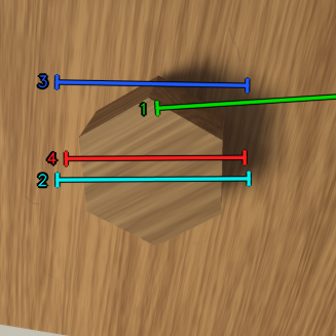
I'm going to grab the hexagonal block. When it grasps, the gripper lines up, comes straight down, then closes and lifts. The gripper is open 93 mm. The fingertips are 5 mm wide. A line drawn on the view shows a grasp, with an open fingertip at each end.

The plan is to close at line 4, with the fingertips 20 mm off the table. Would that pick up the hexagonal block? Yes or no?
Yes
